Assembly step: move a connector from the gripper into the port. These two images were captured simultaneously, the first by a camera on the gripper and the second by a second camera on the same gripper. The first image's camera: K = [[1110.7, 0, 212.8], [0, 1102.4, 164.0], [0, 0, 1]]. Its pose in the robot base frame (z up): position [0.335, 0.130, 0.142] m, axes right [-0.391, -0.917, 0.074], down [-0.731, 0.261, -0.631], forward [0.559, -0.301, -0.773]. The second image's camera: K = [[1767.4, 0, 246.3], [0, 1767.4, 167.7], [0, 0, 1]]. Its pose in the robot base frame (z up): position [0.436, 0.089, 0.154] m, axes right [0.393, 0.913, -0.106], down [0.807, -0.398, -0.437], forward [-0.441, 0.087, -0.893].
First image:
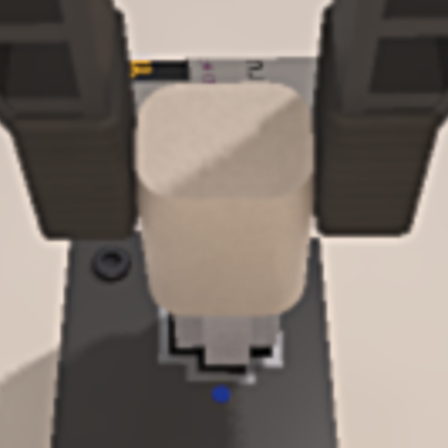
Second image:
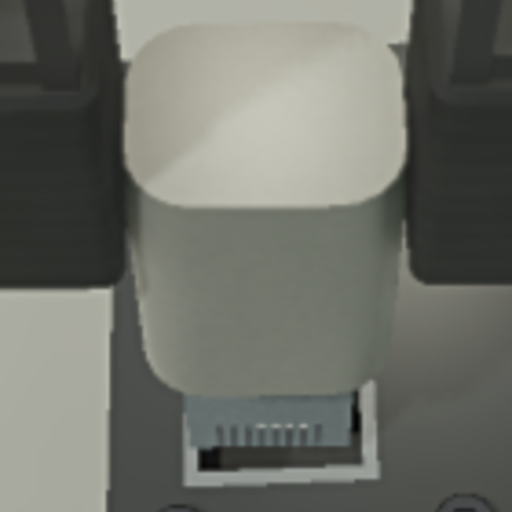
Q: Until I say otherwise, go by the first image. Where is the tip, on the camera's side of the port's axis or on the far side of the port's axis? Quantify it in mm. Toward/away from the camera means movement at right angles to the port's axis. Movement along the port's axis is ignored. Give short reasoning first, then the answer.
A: The first image: tip at (227,321), port at (220,330)
The second image: tip at (268,406), port at (279,422)
Let g be the gap along the axis, d the offset away from the first image's camera, and s the offset to the right in the first image
s ≈ 0.6 mm
In the first image it looks 1.1 mm out along the axis: 0.52 g + 0.86 d = 1.1
In the second image it looks 1.3 mm out along the axis: 0.32 g - 0.87 d + 0.37 s = 1.3
Solving: g = 2.6 mm, d = -0.3 mm
Final answer: camera's side, 0.3 mm

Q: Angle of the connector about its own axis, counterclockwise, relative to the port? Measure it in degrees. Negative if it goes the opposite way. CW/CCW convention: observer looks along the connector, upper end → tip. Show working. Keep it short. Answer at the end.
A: Across its tip, its midline runs from (177,321) to (276,320)
Matched to the port, that would run from (177,321) to (276,320)
So it's rolled about 0°
Final answer: 0

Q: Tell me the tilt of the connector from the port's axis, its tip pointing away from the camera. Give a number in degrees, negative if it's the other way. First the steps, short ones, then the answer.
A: Tip at (227,321)
30 mm back along its center line: (225,188)
If it were straight, that would be at (253,160)
The difference has a component of 30.5 px towards the camera
At about 8.09 px/mm, that's 30.5 / 8.09 = 3.8 mm
Its upper end leans asin(3.8 / 30) = 7° that way, so its tip points away from the camera
Final answer: 7
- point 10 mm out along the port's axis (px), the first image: (227,284)
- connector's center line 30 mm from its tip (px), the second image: (265,191)
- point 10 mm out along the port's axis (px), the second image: (266,378)
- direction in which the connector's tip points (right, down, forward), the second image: [0.02, 0.54, 0.84]
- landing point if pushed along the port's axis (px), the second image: (271,417)
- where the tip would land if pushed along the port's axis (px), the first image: (225,332)

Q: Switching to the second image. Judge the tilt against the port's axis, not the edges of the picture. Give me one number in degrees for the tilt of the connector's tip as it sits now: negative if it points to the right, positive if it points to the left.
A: +7°
